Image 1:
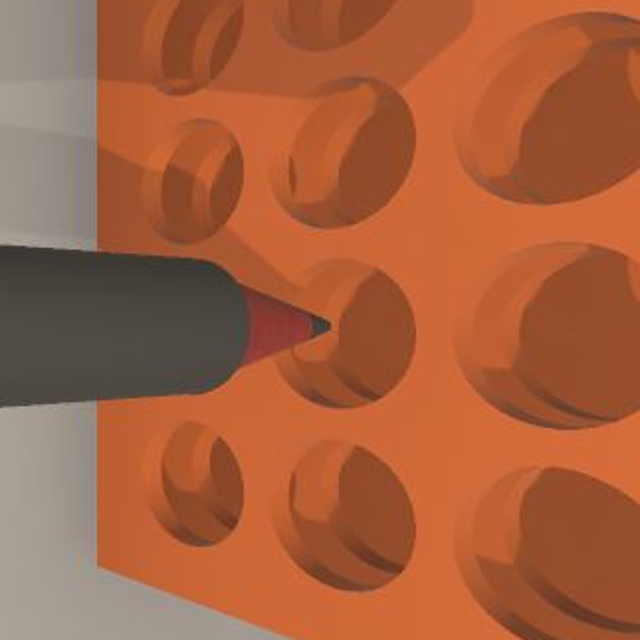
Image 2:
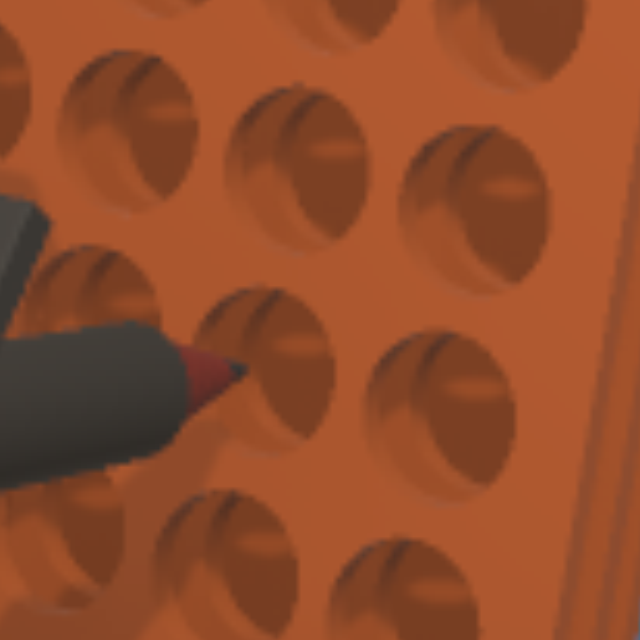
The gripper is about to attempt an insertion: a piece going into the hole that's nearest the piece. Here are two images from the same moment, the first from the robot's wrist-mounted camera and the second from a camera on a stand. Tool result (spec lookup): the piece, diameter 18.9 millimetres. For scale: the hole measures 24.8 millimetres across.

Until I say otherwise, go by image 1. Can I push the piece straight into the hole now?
Yes. It's lined up and straight, so slide it straight in.
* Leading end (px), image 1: (325, 326)
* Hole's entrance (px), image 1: (336, 333)
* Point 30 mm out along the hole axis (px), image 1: (218, 334)
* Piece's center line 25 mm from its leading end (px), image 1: (227, 326)
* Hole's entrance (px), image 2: (260, 372)
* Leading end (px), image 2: (241, 370)
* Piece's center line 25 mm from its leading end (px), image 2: (158, 385)
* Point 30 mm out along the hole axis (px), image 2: (160, 391)
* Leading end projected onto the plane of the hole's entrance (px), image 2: (253, 367)
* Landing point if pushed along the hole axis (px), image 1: (338, 326)
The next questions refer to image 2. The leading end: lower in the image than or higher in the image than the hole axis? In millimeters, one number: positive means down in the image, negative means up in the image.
-1
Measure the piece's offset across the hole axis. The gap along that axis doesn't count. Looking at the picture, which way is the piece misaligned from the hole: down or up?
Up
